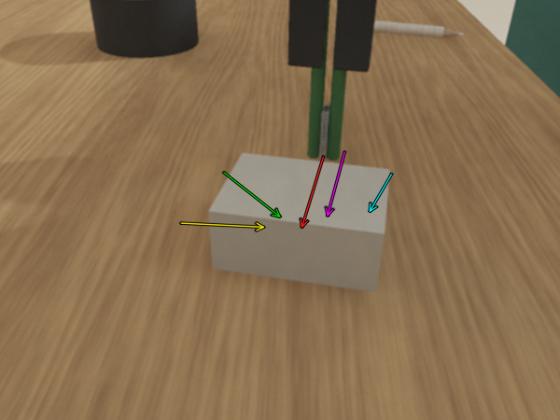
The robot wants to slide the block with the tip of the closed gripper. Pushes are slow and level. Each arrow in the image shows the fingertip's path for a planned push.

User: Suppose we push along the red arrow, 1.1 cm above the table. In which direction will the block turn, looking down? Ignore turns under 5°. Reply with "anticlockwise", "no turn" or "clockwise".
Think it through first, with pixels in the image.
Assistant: The push goes from (323, 156) to (302, 226).
In the image, it goes mostly down.
The center of mass is at (303, 217). Projected to the push's height, it's at (303, 223).
The push's line passes through the center of mass.
Pushing down, through the center of mass, slides it with almost no turn.
Answer: no turn
